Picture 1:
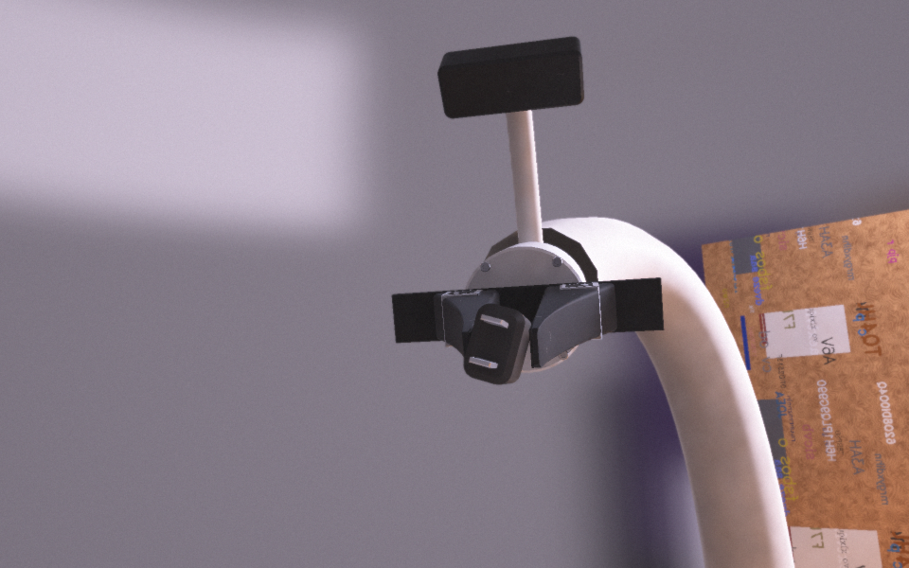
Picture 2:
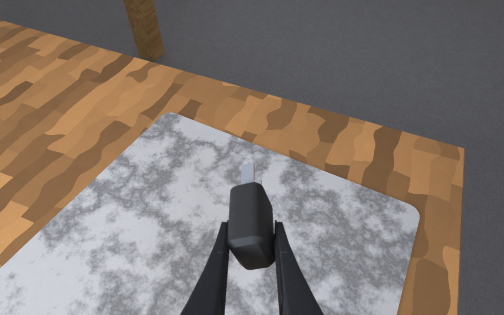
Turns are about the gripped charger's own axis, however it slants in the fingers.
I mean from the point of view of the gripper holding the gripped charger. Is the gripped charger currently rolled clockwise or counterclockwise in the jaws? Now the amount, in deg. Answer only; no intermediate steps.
counterclockwise, 18°
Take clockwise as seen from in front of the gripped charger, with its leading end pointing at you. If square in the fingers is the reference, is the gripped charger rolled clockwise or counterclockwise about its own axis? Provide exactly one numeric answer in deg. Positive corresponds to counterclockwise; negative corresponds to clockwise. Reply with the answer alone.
-18
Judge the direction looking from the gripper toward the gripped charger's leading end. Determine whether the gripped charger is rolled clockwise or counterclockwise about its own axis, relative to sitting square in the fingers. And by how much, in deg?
counterclockwise, 18°
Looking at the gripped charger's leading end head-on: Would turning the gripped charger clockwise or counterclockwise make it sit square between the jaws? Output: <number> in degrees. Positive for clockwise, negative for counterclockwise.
-18
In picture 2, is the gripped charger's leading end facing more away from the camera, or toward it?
away
